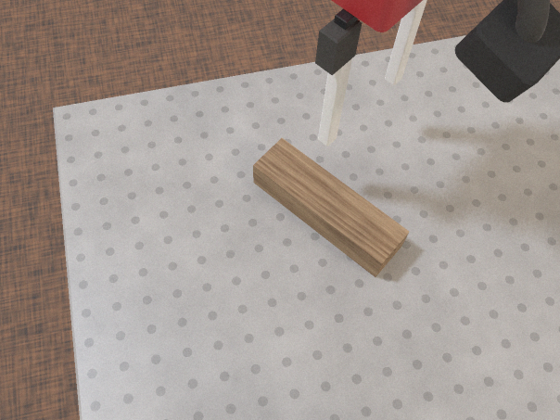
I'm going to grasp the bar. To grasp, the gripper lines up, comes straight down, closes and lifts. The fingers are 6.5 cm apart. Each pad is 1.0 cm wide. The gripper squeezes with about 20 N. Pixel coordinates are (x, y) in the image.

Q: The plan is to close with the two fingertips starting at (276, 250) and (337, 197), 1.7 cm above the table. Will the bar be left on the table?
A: Yes.
